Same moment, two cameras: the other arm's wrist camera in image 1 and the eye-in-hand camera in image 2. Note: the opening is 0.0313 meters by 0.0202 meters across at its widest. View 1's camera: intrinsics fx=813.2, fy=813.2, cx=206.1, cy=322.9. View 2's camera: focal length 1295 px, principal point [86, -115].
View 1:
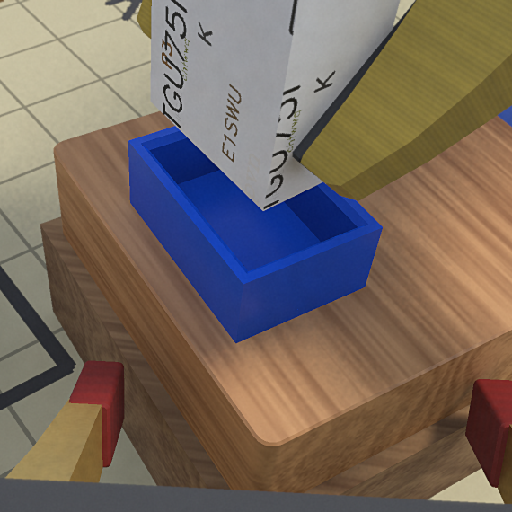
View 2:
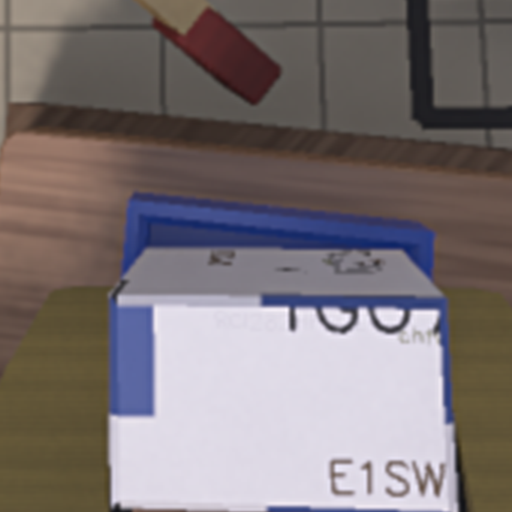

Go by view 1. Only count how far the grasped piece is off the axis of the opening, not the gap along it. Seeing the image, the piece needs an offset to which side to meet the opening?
The right
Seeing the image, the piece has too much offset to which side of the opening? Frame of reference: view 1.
The left
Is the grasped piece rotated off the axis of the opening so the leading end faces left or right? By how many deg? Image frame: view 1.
Left, 1.2°
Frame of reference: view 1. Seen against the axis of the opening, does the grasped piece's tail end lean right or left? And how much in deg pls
Right, 1.2°
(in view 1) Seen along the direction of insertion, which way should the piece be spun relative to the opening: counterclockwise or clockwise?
It should be spun clockwise.
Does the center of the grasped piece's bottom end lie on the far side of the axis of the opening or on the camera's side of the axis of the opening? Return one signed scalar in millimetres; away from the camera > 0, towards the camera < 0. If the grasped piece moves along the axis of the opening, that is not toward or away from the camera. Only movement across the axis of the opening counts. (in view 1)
-0.9
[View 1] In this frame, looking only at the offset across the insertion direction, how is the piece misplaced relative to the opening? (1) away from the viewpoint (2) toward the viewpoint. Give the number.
2
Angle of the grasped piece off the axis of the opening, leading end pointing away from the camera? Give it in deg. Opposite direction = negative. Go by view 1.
+1.8
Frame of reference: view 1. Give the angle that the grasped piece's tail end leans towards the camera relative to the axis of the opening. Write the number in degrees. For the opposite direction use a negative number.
+1.8
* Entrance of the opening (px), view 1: [250, 182]
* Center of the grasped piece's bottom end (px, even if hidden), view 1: [249, 137]
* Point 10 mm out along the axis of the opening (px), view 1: [256, 131]
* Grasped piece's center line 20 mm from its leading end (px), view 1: [265, 17]
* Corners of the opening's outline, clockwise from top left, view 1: [149, 145], [251, 112], [359, 222], [249, 266]
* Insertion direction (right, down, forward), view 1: [-0.05, 0.63, 0.77]
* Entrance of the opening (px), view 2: [271, 325]
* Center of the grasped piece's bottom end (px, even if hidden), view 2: [274, 327]
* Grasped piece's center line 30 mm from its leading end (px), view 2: [277, 384]
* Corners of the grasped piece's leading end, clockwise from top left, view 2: [154, 254], [393, 256], [400, 403], [156, 398]
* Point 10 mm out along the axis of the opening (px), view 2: [275, 341]
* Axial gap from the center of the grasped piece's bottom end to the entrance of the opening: 9.5 mm
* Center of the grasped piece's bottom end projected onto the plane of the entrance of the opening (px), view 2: [271, 313]
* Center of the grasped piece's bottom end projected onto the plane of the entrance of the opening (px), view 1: [243, 185]
